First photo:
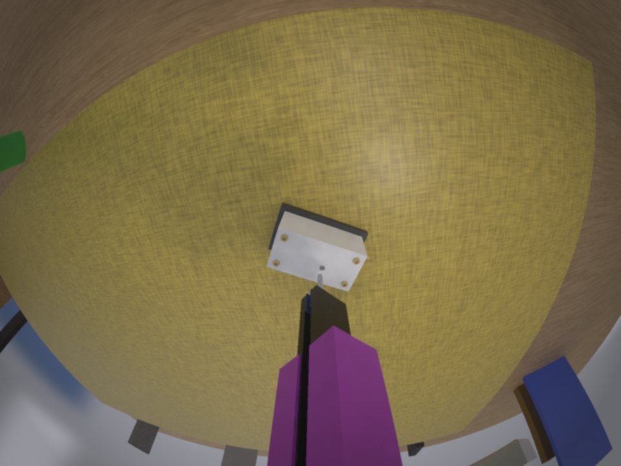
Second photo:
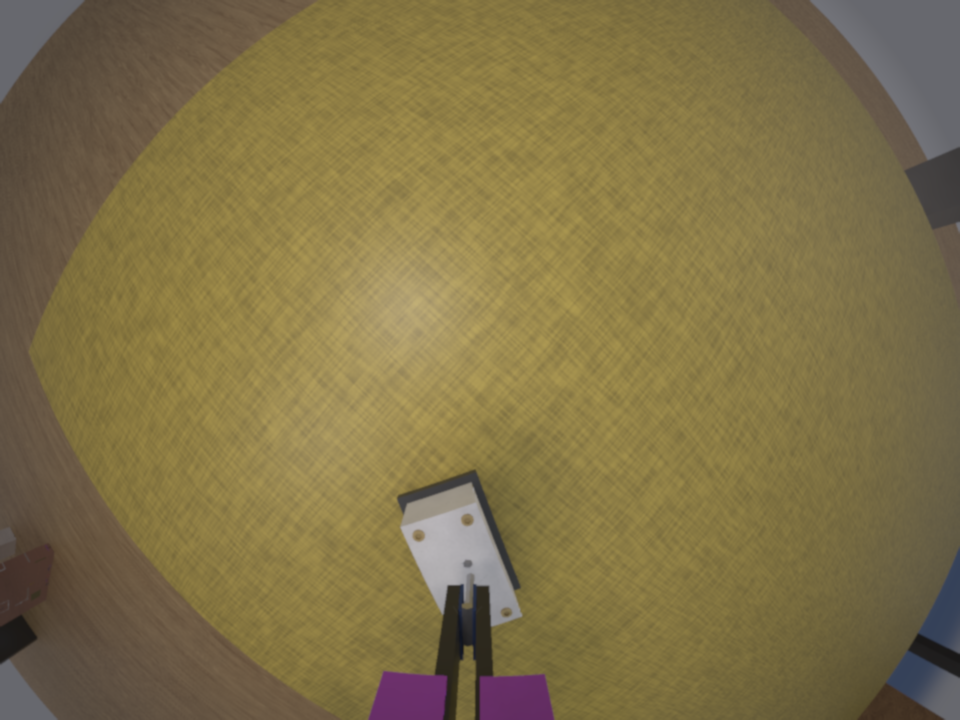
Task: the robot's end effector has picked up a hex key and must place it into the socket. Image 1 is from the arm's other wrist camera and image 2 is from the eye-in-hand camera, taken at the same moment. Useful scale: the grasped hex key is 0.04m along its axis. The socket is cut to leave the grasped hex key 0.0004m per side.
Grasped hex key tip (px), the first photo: [320, 275]
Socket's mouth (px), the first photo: [321, 268]
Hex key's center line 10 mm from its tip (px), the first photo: [320, 284]
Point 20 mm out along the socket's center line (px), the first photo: [321, 287]
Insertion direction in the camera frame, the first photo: [0.05, -0.45, 0.89]
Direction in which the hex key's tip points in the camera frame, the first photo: [0.02, -0.38, 0.93]
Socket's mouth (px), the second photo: [467, 564]
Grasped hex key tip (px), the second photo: [470, 576]
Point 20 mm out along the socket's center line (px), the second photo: [470, 590]
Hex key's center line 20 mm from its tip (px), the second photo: [469, 605]
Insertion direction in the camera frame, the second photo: [-0.08, 0.02, 1.00]
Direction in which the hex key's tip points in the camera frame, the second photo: [0.00, 0.00, 1.00]
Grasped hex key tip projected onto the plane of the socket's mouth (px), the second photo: [469, 565]
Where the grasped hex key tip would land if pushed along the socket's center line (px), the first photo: [320, 268]
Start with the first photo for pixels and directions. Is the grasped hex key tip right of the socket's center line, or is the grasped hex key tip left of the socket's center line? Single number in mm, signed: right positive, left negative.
-1.1
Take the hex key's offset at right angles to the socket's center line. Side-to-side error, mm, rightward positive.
-1.1 mm
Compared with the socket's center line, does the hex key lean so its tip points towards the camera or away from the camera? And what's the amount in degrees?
5° away
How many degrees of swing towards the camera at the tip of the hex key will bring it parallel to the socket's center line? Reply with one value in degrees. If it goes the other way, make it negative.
5
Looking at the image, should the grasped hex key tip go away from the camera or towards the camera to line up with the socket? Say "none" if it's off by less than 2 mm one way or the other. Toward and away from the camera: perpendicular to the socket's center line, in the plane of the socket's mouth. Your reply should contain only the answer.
none
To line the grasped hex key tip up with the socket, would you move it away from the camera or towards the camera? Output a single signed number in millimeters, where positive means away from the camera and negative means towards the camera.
0.1
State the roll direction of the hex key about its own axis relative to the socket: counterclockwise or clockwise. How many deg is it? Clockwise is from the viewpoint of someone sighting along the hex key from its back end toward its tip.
Hard to tell from this view: somewhere between 43° clockwise and 11° clockwise. A closer look or another angle would help.
